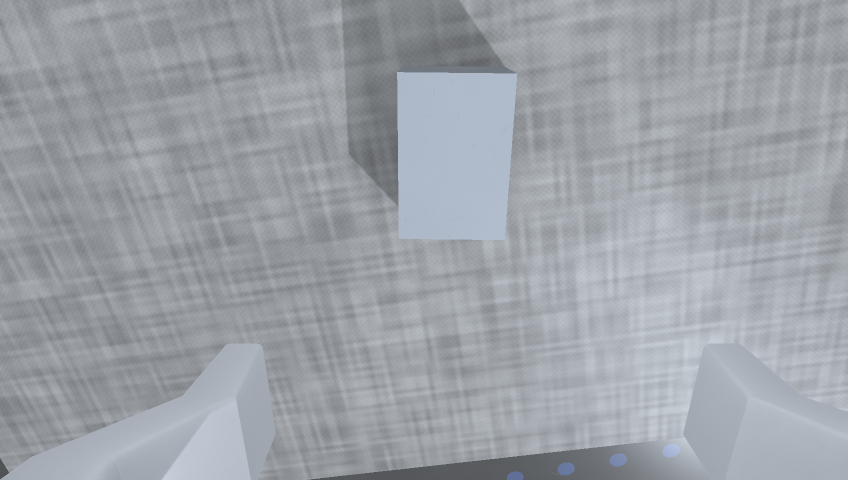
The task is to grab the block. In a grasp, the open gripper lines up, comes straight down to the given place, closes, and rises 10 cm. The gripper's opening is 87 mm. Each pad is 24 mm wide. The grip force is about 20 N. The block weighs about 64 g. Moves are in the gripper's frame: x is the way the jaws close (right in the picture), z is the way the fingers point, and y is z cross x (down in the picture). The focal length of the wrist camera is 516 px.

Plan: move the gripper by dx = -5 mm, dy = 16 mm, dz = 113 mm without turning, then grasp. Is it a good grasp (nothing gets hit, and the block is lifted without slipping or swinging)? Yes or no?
No
